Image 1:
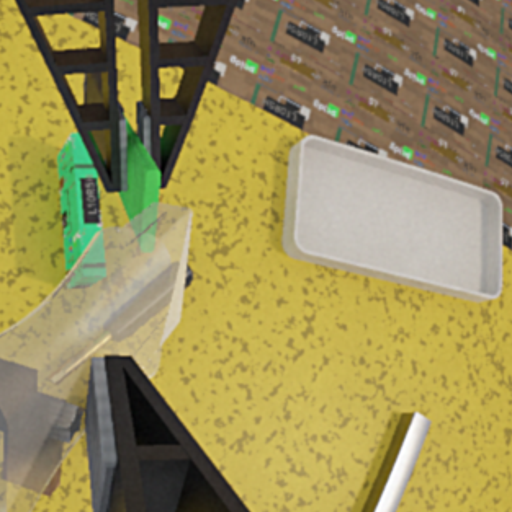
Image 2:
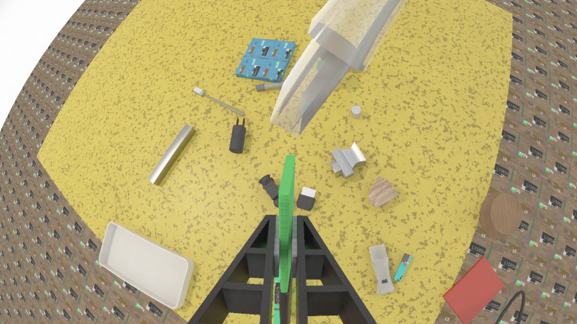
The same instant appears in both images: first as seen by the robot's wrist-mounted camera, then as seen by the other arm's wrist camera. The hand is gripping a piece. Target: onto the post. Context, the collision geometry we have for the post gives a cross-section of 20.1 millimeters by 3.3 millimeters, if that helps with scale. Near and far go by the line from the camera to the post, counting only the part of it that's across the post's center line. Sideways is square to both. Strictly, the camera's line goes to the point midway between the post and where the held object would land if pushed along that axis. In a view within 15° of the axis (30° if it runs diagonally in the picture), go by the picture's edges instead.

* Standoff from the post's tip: 21.7 mm
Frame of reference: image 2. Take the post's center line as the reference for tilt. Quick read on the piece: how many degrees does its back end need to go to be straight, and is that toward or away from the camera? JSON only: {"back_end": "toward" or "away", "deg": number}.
{"back_end": "away", "deg": 4.6}
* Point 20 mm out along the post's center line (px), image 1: (167, 246)
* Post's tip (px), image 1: (150, 212)
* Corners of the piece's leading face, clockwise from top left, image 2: (283, 83), (305, 96), (298, 138), (268, 121)
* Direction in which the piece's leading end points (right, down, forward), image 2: [-0.50, 0.64, 0.58]
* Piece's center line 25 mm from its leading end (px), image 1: (120, 311)
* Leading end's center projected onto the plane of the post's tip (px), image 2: (288, 167)
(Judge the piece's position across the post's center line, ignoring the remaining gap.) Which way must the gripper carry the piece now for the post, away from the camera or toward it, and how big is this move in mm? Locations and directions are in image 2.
Toward the camera, 2.9 mm.
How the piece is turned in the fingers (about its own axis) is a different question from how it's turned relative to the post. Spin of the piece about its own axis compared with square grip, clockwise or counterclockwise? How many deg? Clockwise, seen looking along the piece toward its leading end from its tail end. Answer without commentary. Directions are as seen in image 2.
Clockwise, 0.3°
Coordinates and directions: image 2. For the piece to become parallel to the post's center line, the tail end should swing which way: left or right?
Left
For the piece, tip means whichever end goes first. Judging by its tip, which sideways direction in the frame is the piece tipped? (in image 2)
Left
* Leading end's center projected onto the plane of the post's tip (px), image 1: (149, 224)
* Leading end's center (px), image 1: (167, 263)
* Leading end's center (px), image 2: (289, 107)
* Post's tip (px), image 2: (287, 173)
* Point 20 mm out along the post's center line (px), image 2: (288, 117)
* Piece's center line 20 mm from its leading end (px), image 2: (329, 50)
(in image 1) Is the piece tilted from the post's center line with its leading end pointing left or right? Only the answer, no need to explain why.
Right
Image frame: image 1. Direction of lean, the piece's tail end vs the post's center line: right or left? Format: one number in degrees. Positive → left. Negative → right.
25.7
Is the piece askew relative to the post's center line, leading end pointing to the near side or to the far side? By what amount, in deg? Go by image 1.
Far side, 16.0°
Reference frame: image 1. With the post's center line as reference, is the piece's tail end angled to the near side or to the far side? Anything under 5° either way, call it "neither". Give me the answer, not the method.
Near side
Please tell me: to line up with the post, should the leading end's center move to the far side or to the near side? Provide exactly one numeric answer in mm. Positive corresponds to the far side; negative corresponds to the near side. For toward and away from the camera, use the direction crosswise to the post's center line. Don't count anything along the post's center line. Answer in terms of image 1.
-2.5
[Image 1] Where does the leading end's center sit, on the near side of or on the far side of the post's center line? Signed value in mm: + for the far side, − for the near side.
2.5
